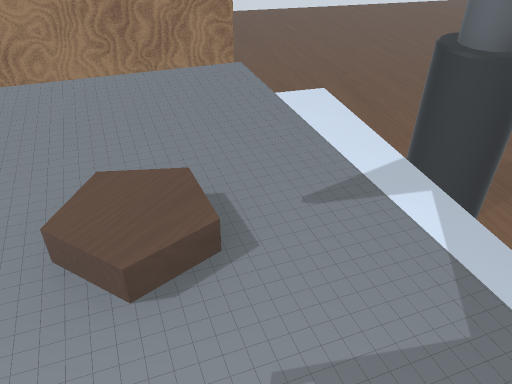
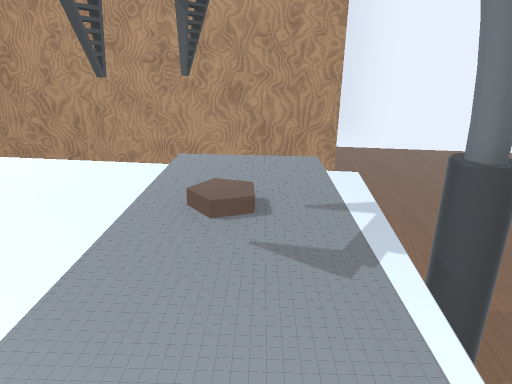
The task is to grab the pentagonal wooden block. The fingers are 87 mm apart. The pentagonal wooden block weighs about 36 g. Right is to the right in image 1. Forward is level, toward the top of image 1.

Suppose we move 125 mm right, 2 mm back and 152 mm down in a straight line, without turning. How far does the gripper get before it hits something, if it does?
About 162 mm
